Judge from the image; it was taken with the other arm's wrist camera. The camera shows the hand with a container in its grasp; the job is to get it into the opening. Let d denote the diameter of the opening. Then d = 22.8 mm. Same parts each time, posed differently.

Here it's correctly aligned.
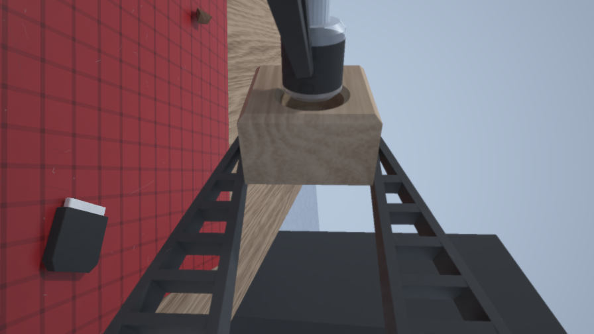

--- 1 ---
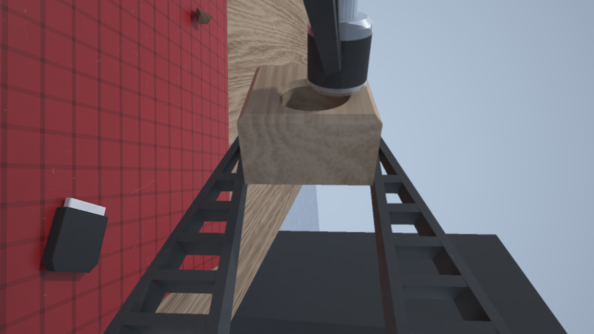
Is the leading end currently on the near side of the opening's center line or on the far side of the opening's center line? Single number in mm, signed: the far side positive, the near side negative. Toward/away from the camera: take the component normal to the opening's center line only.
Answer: 2.9
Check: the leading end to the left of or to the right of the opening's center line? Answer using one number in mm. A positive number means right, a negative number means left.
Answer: 8.4
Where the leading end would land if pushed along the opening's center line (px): (336, 90)
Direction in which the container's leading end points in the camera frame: [0.01, 0.80, 0.60]

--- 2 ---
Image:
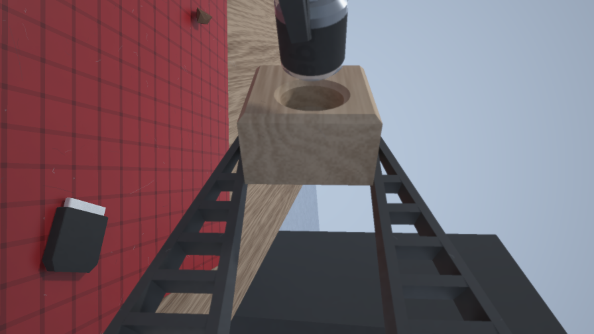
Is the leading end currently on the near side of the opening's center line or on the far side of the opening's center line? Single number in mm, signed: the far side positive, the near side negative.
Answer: -2.2
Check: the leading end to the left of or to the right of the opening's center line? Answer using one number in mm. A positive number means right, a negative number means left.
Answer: 0.1
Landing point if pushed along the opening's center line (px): (312, 96)
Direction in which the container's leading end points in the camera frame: [0.06, 0.60, 0.80]

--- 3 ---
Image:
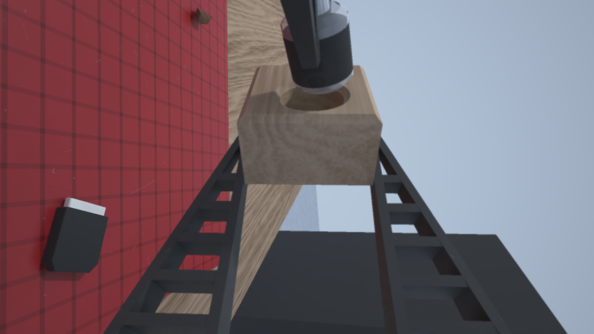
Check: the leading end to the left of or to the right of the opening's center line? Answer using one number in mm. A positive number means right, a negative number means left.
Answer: 3.9
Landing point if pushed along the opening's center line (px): (323, 93)
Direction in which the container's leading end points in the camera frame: [0.20, 0.71, 0.67]

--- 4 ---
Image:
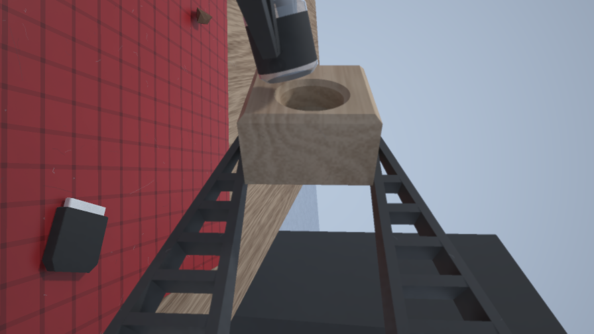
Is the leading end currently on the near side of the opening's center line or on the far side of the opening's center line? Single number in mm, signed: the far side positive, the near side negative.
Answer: 1.0
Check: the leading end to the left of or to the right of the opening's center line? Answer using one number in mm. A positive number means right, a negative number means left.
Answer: -7.6
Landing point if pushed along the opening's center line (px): (290, 92)
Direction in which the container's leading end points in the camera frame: [0.23, 0.89, 0.40]

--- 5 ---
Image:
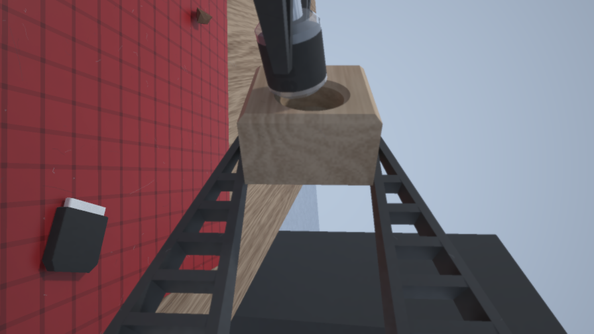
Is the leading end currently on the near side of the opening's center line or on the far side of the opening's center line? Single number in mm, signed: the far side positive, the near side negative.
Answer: 0.9
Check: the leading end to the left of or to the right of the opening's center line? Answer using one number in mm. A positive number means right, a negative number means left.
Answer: -4.8
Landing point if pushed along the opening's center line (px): (298, 92)
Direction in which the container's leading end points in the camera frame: [0.16, 0.74, 0.65]

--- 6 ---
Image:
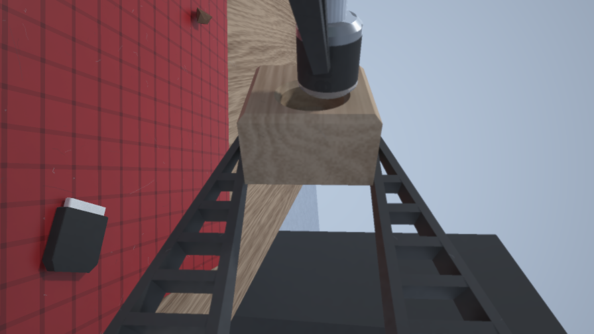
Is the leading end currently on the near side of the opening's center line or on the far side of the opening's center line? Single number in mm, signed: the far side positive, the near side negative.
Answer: 1.2
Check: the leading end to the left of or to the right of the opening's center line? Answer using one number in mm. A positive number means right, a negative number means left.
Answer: 5.2
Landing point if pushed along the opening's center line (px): (326, 92)
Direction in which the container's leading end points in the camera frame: [0.03, 0.73, 0.68]

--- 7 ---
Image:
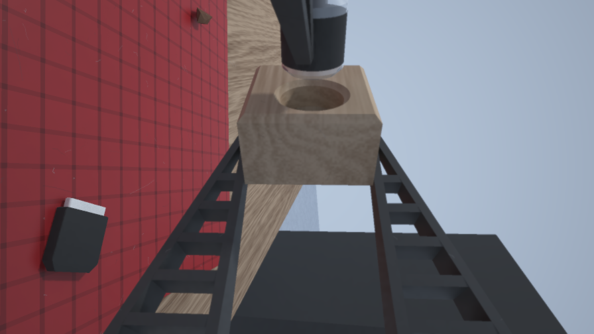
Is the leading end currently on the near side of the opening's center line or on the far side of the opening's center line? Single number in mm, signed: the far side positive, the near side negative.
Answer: 0.0
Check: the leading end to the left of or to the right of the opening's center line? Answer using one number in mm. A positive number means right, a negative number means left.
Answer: 0.0
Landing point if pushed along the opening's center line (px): (312, 93)
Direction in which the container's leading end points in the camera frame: [0.01, 0.80, 0.60]
